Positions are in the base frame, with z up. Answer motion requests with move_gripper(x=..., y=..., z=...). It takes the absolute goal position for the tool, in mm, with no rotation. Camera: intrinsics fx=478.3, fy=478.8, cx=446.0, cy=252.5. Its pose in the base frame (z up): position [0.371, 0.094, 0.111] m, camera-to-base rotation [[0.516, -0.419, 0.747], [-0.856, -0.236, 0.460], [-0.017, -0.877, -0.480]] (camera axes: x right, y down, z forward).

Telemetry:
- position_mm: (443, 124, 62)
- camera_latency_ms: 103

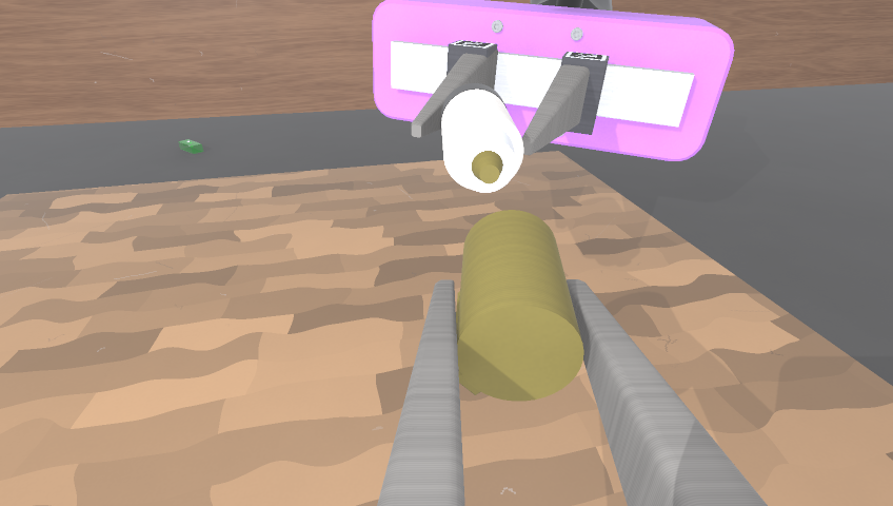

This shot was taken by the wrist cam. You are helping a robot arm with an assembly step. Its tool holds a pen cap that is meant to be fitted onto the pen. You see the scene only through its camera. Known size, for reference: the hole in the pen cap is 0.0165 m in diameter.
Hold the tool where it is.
move_gripper(x=443, y=124, z=62)

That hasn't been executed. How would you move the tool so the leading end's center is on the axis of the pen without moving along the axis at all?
move_gripper(x=441, y=126, z=72)
